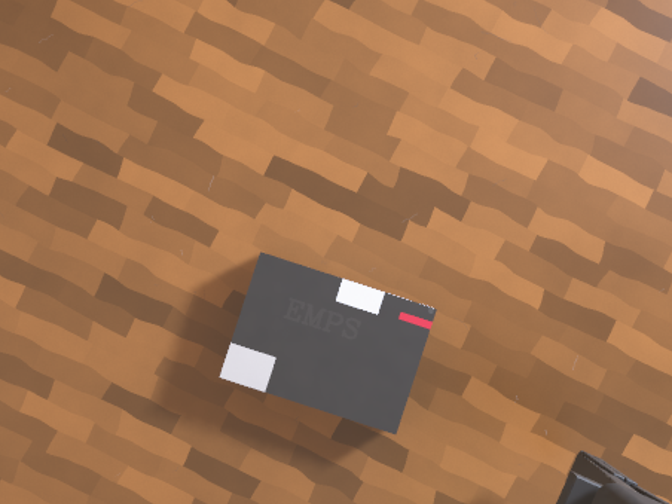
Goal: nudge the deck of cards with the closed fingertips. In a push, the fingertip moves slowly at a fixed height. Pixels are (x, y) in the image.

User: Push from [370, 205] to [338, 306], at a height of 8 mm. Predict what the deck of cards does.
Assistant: It slides along with almost no turn.
